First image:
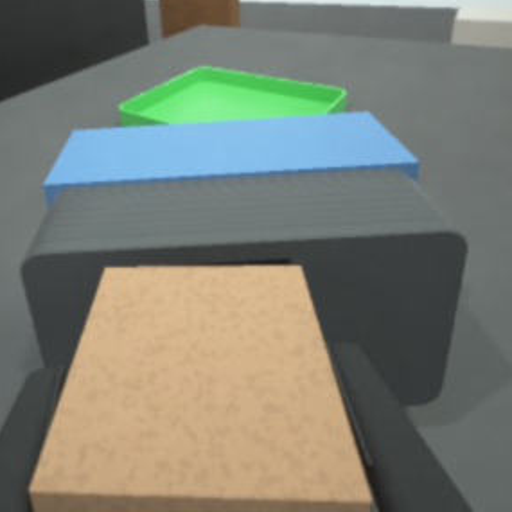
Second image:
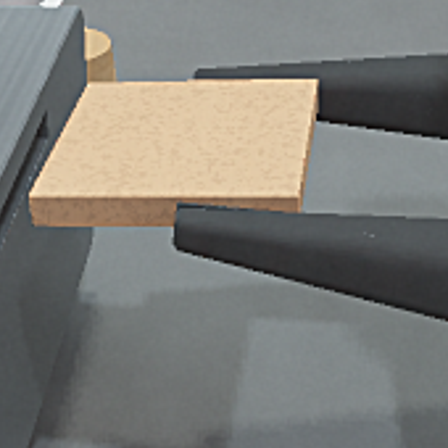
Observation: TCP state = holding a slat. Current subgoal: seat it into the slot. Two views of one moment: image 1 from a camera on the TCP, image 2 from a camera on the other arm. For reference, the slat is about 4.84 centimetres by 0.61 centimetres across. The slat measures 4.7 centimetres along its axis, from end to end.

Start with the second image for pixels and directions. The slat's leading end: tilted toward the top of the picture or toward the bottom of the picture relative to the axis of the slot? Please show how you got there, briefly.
Leading end at (62, 149)
30 mm back along its center line: (215, 148)
If it were straight, that would be at (216, 155)
The difference has a component of 7.1 px toward the top of the picture
At about 5.35 px/mm, that's 7.1 / 5.35 = 1.3 mm
Its tail end leans asin(1.3 / 30) = 2° that way, so its leading end points toward the bottom of the picture
Answer: down
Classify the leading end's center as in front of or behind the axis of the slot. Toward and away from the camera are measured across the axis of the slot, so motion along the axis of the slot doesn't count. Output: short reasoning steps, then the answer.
The second image: leading end at (62, 149), slot at (23, 179)
The first image: leading end at (201, 276), slot at (201, 273)
Let g be the gap along the axis, d the offset away from the second image's camera, and s the offset downward in the second image
s ≈ -6.3 mm
In the second image it looks 7.3 mm out along the axis: 0.97 g + 0.22 d = 7.3
In the first image it looks 0.1 mm across the axis (right is positive): 0.89 d - 0.46 s = 0.1
Solving: g = 8.2 mm, d = -3.1 mm
Answer: in front
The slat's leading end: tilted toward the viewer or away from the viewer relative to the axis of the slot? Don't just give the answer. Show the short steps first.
If it were straight, the slat would be seen about 79° from end-on
It's seen about 74° from end-on
Its tail end leans 79 - 74 = 5° toward the viewer, so its leading end points away from the viewer
Answer: away
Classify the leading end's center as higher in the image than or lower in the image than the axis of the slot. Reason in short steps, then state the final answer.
Leading end at (62, 149), slot at (23, 179)
Gap along the axis ≈ 8.3 mm
Pushed straight in, it lands at (20, 147)
Its miss has a component of 32.2 px toward the top of the picture
Scale that way ≈ 5.12 px/mm
Offset = 32.2 / 5.12 = 6.3 mm
Answer: higher
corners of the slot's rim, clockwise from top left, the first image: (111, 268), (290, 259), (290, 278), (114, 287)
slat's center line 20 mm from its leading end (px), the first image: (200, 345)
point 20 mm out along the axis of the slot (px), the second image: (122, 184)
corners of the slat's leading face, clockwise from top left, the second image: (87, 83), (91, 110), (32, 225), (27, 195)
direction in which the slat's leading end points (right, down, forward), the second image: [-0.97, -0.04, 0.25]
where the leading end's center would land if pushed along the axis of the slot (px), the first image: (200, 252)
